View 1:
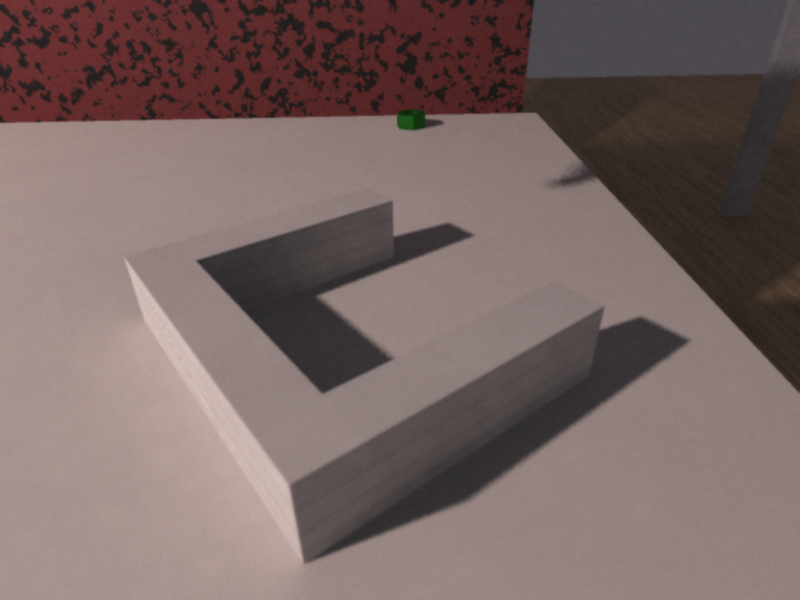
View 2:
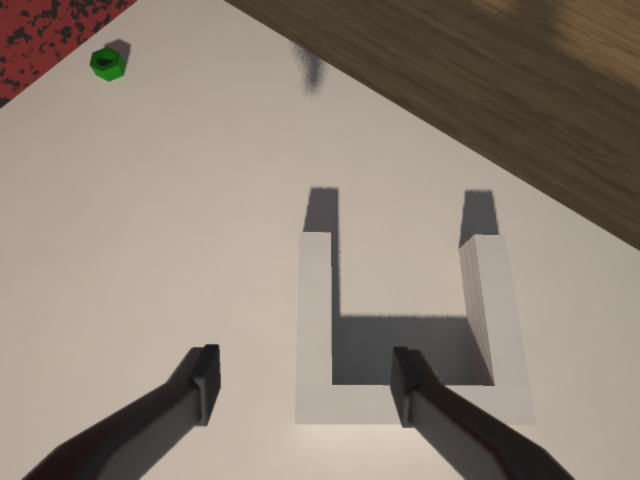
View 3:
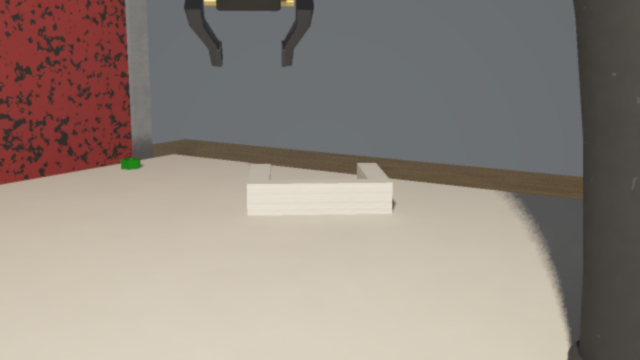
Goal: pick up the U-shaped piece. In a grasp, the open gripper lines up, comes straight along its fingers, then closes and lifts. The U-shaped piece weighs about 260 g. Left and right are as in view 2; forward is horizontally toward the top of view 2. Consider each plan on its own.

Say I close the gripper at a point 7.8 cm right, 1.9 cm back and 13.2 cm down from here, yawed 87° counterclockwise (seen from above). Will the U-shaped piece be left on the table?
No

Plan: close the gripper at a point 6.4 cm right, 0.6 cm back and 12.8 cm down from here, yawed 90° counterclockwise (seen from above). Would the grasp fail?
No.

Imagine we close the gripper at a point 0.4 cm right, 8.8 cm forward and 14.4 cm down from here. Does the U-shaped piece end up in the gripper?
Yes

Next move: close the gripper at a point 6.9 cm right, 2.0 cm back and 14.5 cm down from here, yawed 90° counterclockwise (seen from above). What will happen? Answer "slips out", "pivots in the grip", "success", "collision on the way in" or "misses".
success

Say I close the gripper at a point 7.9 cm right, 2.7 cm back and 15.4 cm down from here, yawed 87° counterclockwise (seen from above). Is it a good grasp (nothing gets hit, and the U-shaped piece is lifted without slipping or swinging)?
Yes

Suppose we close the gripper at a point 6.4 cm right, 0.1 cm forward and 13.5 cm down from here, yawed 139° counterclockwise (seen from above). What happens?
A finger hits the U-shaped piece on the way in.

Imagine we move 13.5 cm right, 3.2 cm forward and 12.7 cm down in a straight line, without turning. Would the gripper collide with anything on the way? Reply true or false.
false

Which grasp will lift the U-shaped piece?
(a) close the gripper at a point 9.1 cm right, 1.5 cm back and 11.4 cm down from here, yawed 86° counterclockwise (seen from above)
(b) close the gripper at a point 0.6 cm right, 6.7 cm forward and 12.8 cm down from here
(b)

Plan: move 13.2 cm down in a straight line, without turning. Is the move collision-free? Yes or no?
No

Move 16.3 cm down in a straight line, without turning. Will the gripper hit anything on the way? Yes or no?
Yes
